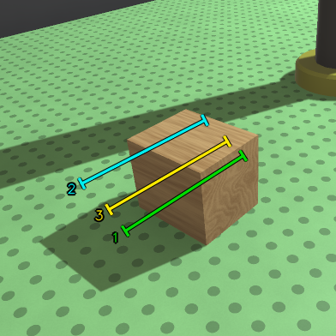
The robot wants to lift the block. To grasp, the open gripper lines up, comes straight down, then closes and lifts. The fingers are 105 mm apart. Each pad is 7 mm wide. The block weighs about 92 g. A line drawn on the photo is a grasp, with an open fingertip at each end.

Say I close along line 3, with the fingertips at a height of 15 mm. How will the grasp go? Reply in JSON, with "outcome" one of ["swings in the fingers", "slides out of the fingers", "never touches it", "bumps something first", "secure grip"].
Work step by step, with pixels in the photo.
Open fingertips: (109, 209) and (227, 141)
Way in: clear.
The fingers overlap it by 36 mm from their tips.
Width at the pads: 49 mm
Once gripped, the pads press on it head-on.
Weight: about 92 g
Center of mass: (195, 172), 24 mm horizontally from the middle of where it's gripped
The pads can hold that.
Answer: {"outcome": "secure grip"}
